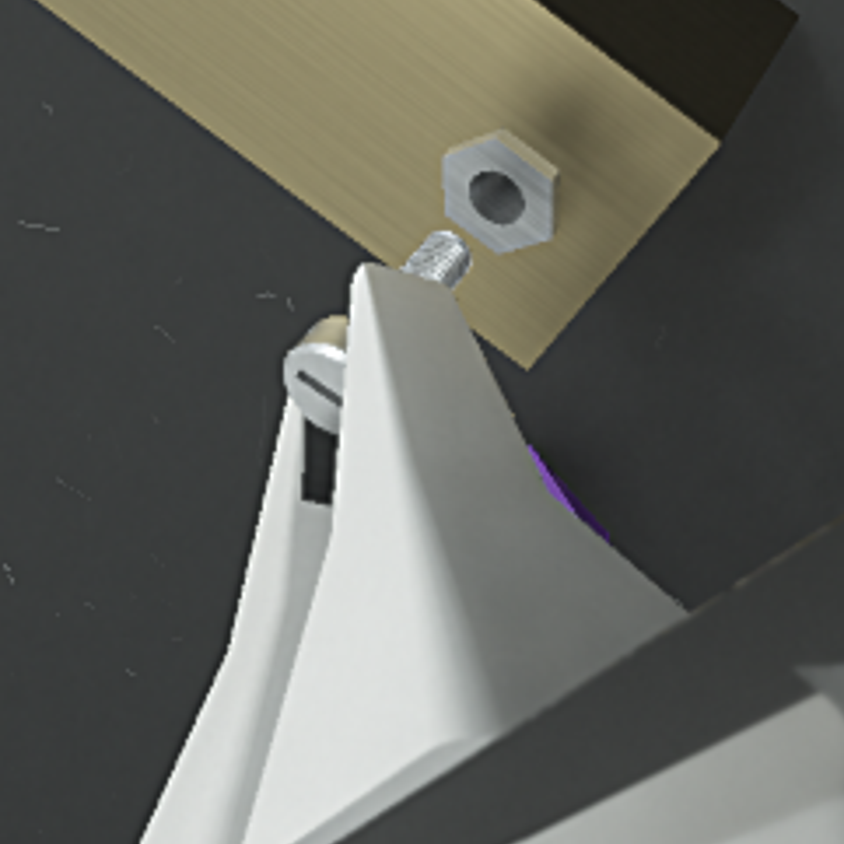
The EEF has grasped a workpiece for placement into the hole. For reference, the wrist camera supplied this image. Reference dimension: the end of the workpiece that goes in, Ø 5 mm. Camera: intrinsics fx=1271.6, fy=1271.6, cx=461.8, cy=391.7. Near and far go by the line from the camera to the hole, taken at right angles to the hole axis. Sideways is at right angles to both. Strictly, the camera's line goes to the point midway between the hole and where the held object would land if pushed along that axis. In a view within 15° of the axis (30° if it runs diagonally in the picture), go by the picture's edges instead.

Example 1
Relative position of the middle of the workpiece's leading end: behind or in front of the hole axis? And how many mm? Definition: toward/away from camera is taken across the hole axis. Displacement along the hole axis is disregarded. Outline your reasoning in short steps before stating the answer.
Tip at (449, 252), hole at (496, 198)
Gap along the axis ≈ 4.4 mm
Pushed straight in, it lands at (469, 228)
Its miss has a component of 40.2 px away from the viewer
Scale that way ≈ 8.03 px/mm
Offset = 40.2 / 8.03 = 5.0 mm
Final answer: 5.0 mm behind
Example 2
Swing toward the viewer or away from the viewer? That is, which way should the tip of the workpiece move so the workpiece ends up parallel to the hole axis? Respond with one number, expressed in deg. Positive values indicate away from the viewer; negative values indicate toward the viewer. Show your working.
Tip at (449, 252)
20 mm back along its center line: (345, 377)
If it were straight, that would be at (344, 380)
The difference has a component of 2.8 px toward the viewer
At about 7.65 px/mm, that's 2.8 / 7.65 = 0.4 mm
Its back end leans asin(0.4 / 20) = 1° that way, so its tip points away from the viewer
Final answer: -1
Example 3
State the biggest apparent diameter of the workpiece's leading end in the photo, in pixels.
51
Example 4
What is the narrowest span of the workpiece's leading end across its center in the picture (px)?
38
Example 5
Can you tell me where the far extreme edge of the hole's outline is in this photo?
(481, 216)
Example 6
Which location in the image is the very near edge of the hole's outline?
(512, 179)
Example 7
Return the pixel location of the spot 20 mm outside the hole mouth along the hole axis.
(396, 319)
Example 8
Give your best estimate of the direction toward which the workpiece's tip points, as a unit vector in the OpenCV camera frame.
[0.43, -0.59, 0.68]
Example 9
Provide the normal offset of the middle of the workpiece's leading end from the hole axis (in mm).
5.0
